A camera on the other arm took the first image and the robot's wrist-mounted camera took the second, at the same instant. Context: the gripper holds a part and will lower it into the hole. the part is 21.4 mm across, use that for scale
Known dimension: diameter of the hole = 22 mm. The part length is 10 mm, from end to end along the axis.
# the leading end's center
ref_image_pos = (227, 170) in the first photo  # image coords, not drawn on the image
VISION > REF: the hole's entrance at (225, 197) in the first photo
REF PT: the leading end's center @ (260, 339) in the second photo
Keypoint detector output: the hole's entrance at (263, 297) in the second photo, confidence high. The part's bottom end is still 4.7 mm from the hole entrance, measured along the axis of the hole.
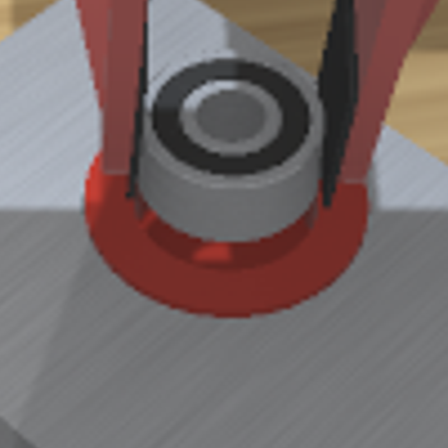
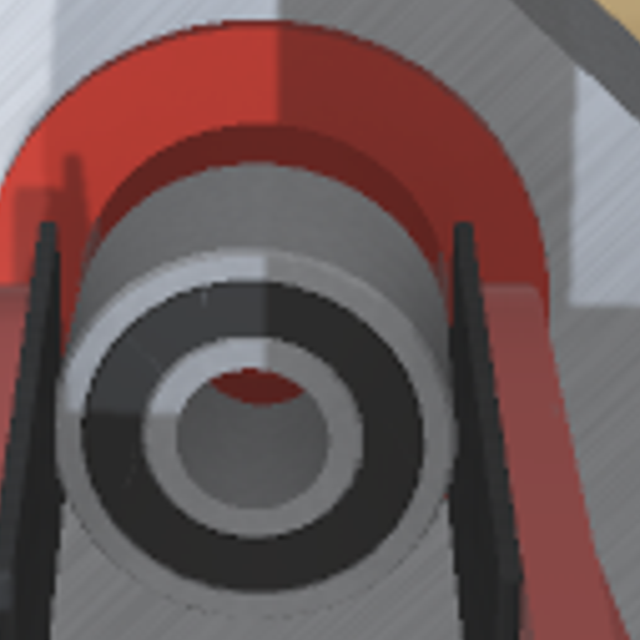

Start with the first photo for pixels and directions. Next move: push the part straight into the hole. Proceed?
Yes. It's lined up and straight, so push it straight in.
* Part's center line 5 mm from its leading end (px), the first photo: (229, 142)
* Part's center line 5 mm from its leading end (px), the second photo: (256, 389)
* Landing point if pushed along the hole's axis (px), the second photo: (264, 295)
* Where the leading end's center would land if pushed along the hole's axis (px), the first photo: (226, 196)
